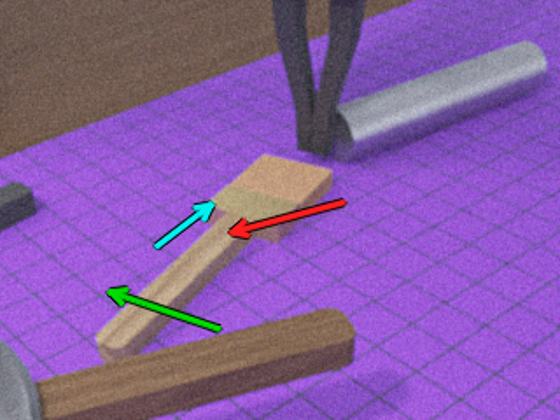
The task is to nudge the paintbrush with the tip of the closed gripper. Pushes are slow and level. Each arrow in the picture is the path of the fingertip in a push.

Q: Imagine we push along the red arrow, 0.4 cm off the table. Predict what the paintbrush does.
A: It slides, and turns counterclockwise by about 5° (seen from above).
